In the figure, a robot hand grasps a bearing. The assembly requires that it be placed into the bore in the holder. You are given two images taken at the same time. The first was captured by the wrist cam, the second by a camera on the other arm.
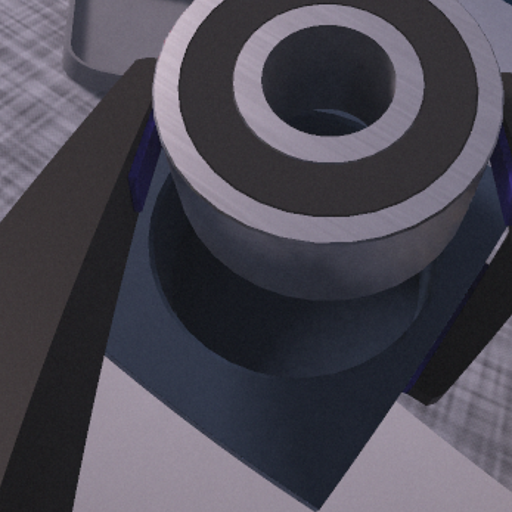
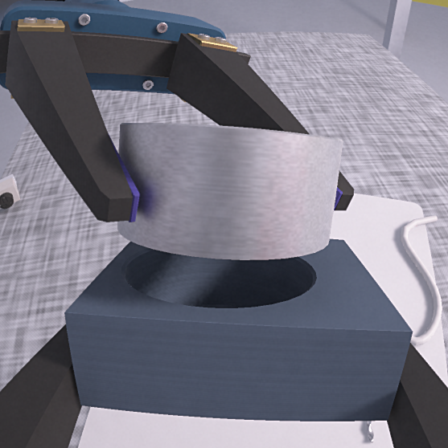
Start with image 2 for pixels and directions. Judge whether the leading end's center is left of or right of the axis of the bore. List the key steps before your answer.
Leading end at [223, 226], bore at [219, 266]
Gap along the axis ≈ 12.5 mm
Pushed straight in, it lands at [221, 279]
Its miss has a component of 2.8 px right
Scale that way ≈ 4.17 px/mm
Offset = 2.8 / 4.17 = 0.7 mm
=> Right
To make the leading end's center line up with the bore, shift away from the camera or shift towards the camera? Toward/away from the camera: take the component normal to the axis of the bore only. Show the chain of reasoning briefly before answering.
Image 2: leading end at [223, 226], bore at [219, 266]
Image 1: leading end at [325, 157], bore at [296, 235]
Let g be the gap along the axis, d the offset away from image 2's camera, and s the offset to the right in image 2
s ≈ 0.7 mm
In image 2 it looks 8.7 mm out along the axis: 0.94 g + 0.34 d = 8.7
In image 1 it looks 12.2 mm out along the axis: 0.38 g - 0.79 d + 0.49 s = 12.2
Solving: g = 12.5 mm, d = -9.0 mm
=> Away
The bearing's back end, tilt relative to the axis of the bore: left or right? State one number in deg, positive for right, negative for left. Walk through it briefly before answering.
Leading end at [223, 226]
20 mm back along its center line: [231, 135]
If it were straight, that would be at [229, 135]
The difference has a component of 2.0 px right
At about 4.79 px/mm, that's 2.0 / 4.79 = 0.4 mm
Its back end leans asin(0.4 / 20) = 1° that way, so its leading end points left
=> 1
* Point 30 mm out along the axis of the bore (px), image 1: [298, 147]
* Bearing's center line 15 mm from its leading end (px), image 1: [327, 105]
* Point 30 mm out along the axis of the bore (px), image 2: [225, 144]
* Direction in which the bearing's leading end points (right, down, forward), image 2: [-0.10, 0.92, 0.37]
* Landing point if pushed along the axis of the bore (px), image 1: [322, 191]
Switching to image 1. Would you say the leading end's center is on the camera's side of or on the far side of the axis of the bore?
Far side
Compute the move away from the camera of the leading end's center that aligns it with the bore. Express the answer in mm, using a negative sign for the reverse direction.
-8.2
